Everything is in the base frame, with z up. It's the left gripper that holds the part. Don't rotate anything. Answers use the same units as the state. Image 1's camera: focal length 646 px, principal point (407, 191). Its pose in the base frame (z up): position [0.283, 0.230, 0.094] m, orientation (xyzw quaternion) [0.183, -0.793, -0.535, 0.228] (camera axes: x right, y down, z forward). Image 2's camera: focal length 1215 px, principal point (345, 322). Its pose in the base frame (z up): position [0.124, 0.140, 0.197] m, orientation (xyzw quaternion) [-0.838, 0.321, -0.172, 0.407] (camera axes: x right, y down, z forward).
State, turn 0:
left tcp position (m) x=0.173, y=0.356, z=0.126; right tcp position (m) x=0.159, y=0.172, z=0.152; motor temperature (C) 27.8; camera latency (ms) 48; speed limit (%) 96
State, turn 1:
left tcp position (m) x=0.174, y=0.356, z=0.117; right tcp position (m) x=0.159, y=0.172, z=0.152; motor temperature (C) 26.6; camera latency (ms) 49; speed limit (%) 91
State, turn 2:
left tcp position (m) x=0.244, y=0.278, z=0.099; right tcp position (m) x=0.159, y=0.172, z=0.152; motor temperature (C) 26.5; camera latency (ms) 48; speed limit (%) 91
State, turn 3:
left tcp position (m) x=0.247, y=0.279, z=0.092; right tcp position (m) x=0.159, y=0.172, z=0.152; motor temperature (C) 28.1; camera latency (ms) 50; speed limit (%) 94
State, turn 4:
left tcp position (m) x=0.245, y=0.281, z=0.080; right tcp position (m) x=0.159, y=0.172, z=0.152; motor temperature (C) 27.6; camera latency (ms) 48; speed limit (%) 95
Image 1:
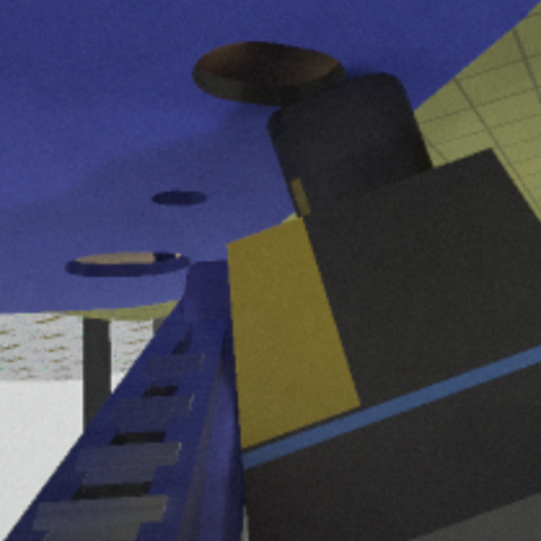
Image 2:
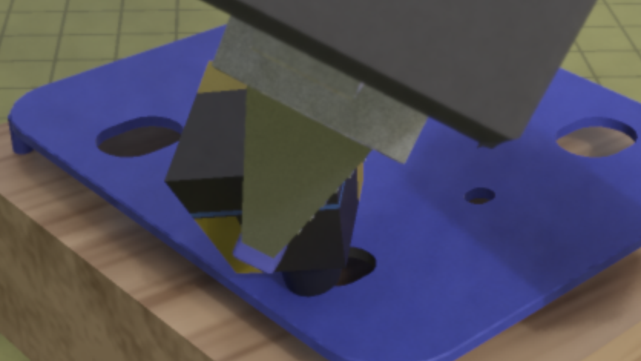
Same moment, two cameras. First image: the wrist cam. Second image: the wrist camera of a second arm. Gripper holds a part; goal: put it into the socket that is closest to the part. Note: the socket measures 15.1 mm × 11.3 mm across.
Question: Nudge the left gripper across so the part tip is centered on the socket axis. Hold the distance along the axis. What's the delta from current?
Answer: x=0.007, y=0.000, z=0.000
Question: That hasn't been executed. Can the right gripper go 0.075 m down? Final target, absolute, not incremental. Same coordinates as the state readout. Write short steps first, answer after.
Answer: Now at x=0.159, y=0.172, z=0.152
Move by x=0.000, y=0.000, z=-0.075
x: 0.159 + 0.000 = 0.159
y: 0.172 + 0.000 = 0.172
z: 0.152 - 0.075 = 0.077
=> x=0.159, y=0.172, z=0.077
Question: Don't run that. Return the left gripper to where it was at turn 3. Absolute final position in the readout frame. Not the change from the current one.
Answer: x=0.247, y=0.279, z=0.092
